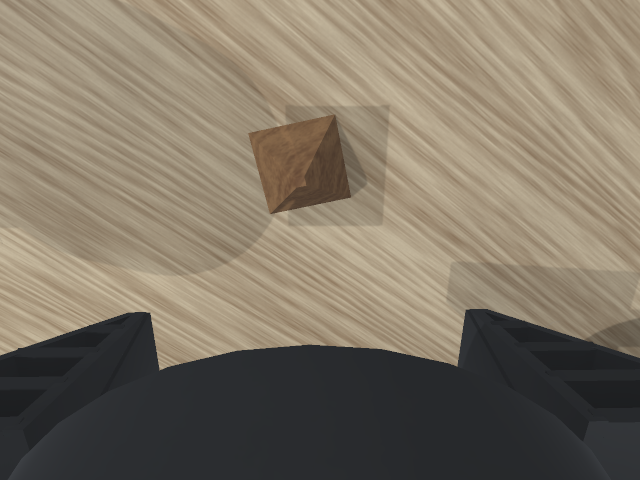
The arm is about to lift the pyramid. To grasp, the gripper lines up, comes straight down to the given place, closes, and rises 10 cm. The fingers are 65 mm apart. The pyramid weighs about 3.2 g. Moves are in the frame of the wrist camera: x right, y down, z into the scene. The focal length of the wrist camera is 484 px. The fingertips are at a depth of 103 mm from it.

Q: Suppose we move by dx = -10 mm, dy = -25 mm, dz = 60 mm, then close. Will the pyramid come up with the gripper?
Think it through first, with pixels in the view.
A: Open fingertips: (185, 229) and (379, 228)
Their height above the table: 7 mm
Way in: clear.
Between the pads: nothing. They close 1 mm to the side of it.
Answer: No.
